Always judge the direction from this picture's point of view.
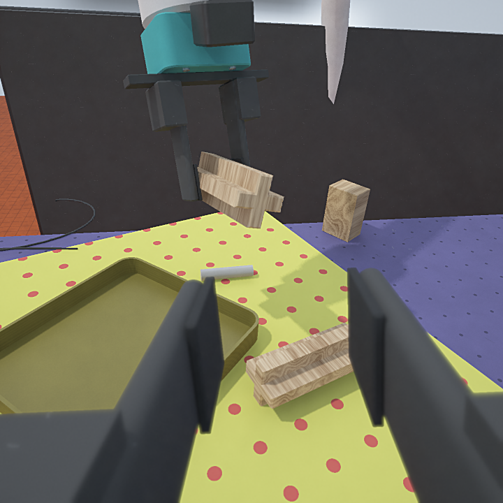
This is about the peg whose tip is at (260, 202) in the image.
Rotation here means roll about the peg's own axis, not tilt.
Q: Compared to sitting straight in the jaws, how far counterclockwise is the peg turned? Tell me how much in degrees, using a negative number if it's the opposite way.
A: -17
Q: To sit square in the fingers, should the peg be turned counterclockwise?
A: Yes
